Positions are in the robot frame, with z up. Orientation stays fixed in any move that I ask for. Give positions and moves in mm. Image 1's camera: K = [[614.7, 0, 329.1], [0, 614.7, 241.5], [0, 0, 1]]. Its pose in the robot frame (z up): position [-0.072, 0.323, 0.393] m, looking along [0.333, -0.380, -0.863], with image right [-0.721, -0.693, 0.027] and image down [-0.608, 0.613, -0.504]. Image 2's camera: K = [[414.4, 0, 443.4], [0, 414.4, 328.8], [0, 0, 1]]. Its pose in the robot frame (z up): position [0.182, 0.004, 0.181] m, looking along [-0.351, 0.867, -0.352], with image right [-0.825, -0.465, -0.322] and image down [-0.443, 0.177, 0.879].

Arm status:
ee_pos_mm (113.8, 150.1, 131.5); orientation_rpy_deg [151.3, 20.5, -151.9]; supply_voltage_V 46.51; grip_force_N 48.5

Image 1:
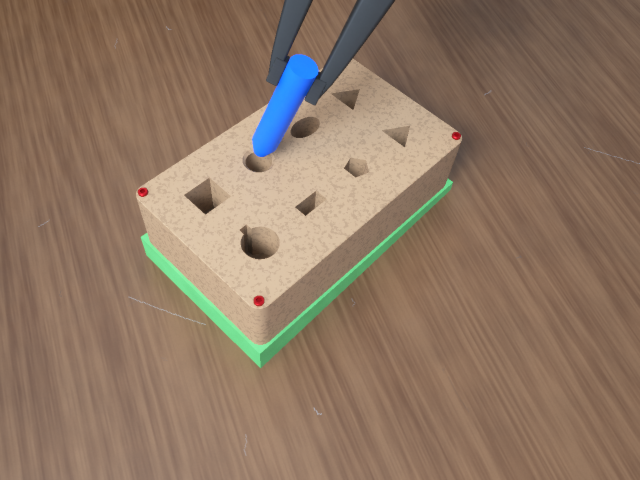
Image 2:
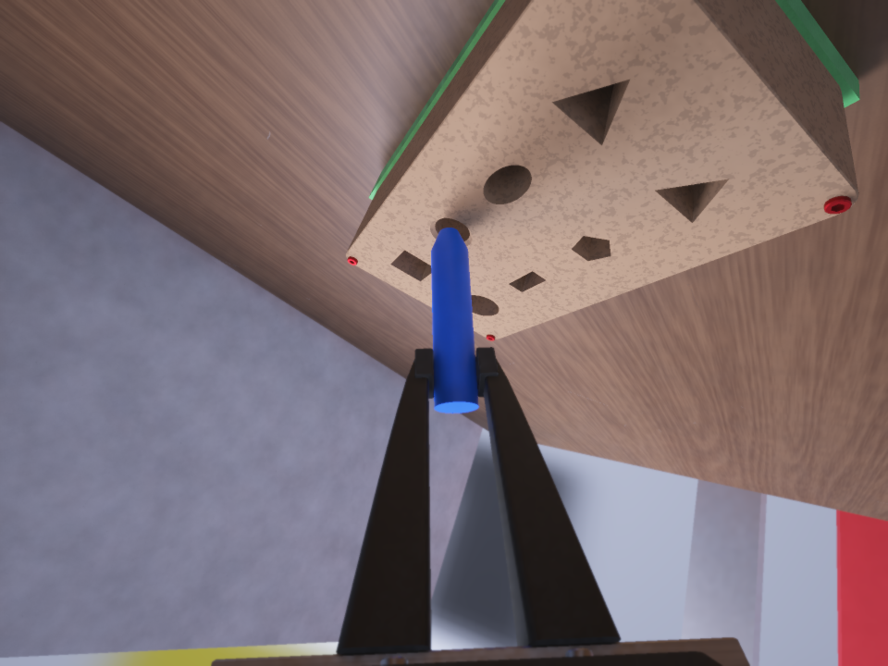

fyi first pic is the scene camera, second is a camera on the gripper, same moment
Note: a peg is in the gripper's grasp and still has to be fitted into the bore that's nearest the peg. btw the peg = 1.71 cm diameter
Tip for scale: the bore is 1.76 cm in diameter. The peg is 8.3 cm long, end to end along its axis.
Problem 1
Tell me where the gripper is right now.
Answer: (113.8, 150.1, 131.5)
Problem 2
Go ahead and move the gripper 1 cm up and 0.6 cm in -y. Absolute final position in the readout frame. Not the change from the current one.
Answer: (113.8, 144.1, 141.5)
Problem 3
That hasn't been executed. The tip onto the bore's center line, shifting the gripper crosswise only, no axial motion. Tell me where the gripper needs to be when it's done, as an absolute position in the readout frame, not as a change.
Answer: (111.5, 153.9, 131.8)
